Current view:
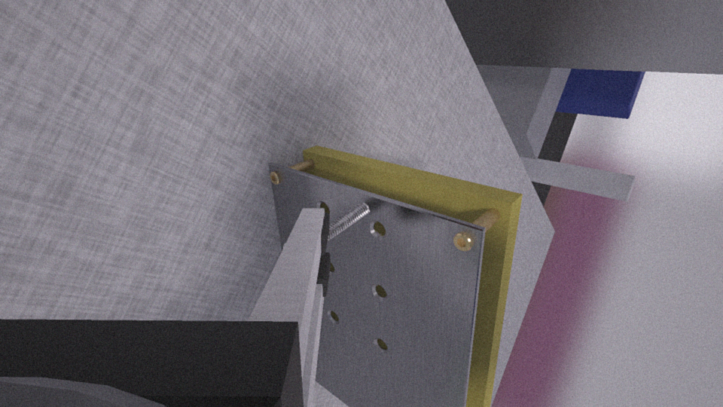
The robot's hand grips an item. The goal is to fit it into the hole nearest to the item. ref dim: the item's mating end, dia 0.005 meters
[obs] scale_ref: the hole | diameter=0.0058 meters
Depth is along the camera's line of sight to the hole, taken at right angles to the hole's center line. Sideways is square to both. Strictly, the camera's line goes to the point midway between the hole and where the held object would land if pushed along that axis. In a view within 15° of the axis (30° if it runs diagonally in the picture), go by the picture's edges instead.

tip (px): (364, 208)
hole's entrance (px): (377, 230)
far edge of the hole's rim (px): (373, 232)
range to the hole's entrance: 14.5 cm
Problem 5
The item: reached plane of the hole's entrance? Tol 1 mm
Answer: yes
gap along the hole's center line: 0.4 mm
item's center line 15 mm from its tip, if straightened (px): (337, 223)
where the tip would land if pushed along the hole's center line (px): (365, 207)
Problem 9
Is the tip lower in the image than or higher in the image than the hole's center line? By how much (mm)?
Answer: higher, 9.6 mm
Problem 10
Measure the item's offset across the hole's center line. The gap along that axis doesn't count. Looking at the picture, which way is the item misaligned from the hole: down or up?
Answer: Up
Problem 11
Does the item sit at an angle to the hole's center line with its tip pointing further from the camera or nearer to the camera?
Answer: nearer
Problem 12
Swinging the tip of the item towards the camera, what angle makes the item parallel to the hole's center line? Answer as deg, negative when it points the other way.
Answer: -4
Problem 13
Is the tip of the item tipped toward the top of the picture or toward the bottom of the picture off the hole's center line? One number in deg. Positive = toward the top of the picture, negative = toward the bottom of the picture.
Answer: 3
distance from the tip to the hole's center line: 9.6 mm
